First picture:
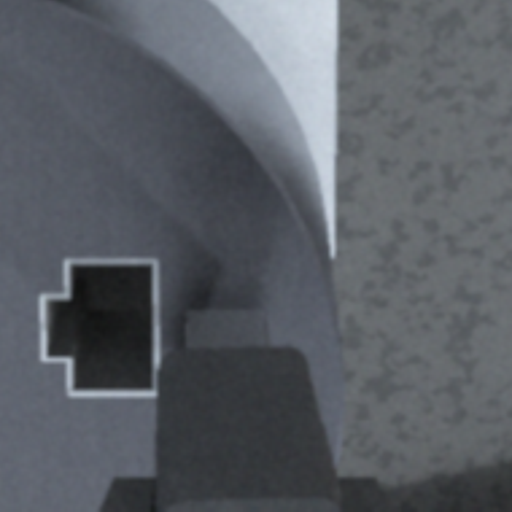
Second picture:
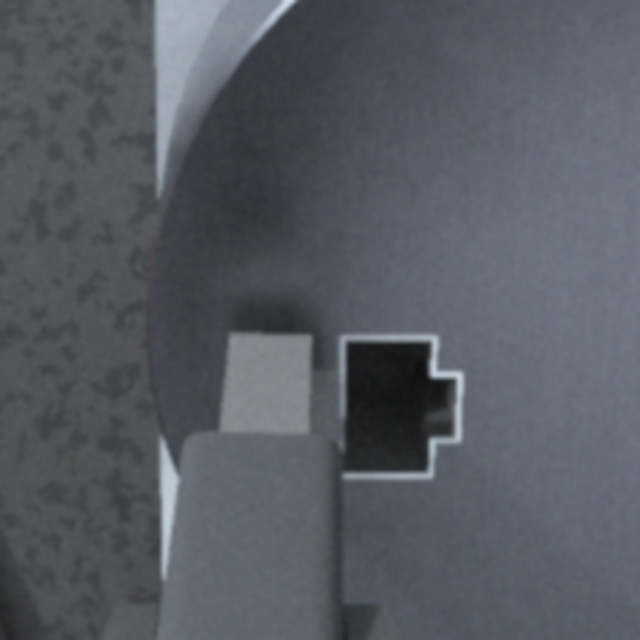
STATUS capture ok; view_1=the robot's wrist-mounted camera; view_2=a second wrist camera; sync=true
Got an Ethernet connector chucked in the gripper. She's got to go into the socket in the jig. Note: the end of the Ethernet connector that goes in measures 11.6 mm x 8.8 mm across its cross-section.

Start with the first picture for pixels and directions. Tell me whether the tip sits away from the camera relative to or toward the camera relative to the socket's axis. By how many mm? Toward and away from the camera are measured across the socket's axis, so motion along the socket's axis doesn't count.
Away, 2 mm

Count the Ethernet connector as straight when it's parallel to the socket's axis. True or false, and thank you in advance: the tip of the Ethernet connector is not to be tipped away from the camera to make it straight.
True

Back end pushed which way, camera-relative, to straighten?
Away from the camera.

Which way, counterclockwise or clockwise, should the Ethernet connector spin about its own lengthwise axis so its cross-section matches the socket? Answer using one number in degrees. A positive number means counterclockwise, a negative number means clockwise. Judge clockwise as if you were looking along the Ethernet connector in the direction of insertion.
0

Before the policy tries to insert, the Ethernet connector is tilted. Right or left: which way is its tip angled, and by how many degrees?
Left, 2 degrees
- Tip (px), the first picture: [226, 375]
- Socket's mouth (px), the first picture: [112, 327]
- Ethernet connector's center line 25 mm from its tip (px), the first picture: [239, 504]
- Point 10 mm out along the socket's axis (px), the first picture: [102, 389]
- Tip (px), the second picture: [270, 392]
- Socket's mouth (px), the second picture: [387, 407]
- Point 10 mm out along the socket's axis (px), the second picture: [397, 467]
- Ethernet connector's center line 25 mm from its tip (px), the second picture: [256, 615]
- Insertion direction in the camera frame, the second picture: [0.00, -0.22, 0.98]
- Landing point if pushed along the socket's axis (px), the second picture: [270, 376]
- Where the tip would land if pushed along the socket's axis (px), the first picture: [226, 357]

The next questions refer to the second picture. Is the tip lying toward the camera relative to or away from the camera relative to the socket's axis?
Toward

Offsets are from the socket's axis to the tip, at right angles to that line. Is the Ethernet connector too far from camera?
No
